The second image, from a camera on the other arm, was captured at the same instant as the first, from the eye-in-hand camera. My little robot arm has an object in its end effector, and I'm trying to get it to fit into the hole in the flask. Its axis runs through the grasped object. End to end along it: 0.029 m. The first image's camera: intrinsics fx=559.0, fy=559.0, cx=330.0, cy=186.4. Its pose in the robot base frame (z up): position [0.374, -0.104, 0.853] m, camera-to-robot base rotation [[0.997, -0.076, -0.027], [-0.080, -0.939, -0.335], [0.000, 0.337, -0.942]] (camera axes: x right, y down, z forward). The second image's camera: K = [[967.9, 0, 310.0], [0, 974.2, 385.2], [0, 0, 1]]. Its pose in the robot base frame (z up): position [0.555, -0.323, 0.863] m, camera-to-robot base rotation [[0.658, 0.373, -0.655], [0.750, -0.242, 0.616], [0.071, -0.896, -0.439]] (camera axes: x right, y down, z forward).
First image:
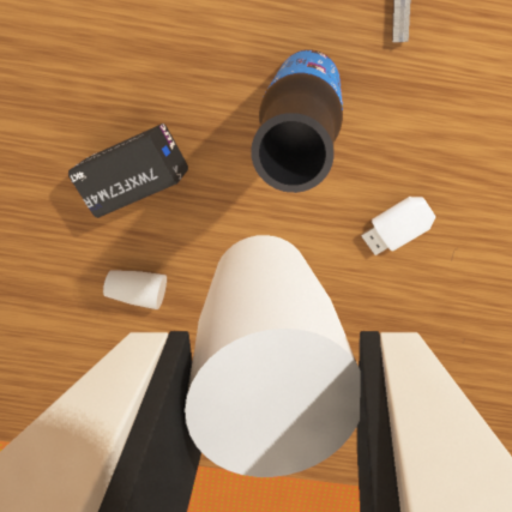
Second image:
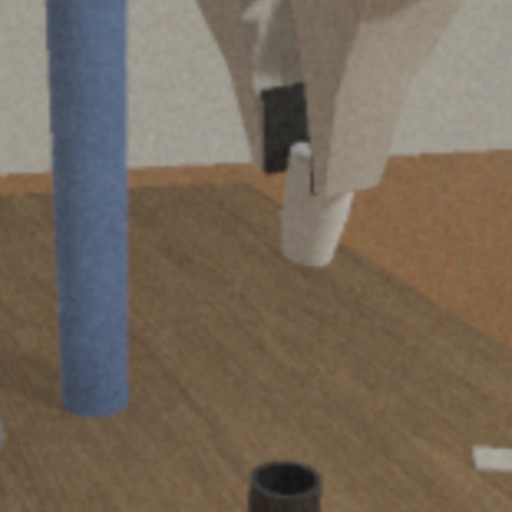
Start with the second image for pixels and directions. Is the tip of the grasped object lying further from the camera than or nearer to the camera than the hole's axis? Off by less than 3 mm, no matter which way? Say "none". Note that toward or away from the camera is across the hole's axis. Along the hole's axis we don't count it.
none
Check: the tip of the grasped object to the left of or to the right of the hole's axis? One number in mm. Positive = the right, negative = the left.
1.3
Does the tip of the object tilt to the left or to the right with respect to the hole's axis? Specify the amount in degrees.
7° left
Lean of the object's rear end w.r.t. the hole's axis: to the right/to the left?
Right
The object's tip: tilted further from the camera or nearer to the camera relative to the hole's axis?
Further
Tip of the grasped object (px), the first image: [261, 277]
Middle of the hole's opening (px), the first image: [292, 153]
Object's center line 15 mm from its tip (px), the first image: [268, 331]
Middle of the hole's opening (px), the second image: [286, 478]
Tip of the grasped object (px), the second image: [306, 254]
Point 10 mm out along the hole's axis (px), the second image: [288, 451]
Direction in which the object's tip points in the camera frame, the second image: [-0.18, 0.82, 0.55]
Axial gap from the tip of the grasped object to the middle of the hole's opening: 73.7 mm
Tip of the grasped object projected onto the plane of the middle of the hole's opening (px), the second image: [290, 477]
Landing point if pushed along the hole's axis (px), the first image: [292, 148]
